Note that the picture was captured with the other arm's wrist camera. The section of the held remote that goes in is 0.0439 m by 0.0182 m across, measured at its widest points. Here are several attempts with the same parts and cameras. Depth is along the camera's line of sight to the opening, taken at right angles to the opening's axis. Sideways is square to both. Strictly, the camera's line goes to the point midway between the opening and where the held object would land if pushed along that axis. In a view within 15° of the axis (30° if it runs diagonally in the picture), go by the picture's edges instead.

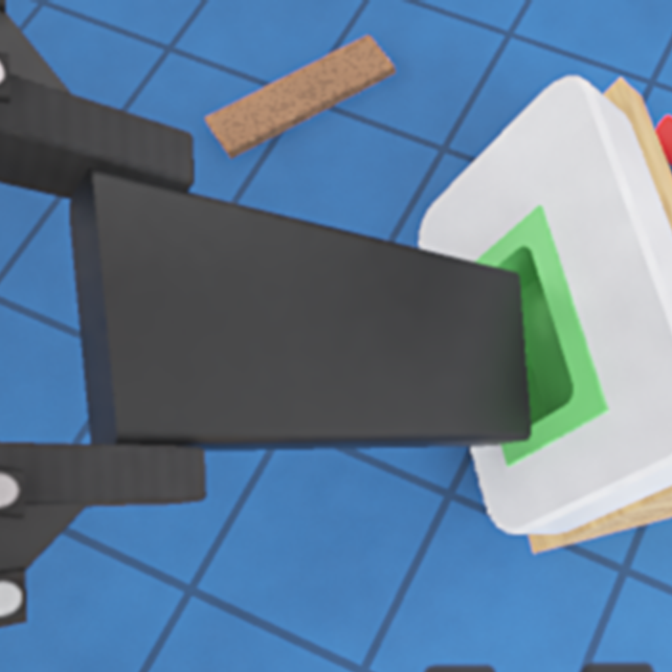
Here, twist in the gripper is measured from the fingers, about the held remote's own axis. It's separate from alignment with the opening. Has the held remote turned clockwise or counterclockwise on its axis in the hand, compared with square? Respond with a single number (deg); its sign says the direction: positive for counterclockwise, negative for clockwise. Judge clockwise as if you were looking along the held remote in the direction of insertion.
0

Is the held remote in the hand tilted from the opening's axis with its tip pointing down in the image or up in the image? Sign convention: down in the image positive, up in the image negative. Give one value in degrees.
-7

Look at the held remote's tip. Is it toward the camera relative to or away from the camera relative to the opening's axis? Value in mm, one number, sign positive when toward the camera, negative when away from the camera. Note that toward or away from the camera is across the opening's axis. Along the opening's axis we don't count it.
-2

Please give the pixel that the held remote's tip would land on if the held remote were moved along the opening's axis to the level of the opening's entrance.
[509, 363]

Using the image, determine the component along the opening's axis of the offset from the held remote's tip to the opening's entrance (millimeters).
3 mm

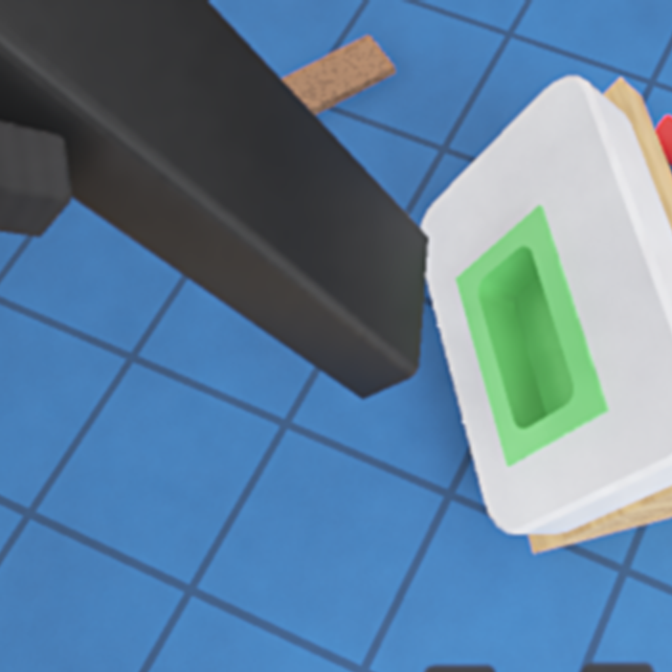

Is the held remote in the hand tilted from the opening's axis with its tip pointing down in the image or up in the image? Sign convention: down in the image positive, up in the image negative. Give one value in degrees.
22

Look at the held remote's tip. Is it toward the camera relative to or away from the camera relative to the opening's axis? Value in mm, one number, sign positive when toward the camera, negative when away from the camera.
-10

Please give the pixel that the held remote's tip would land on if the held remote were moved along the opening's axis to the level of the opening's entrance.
[494, 343]

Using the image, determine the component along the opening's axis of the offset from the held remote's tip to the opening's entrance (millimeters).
34 mm
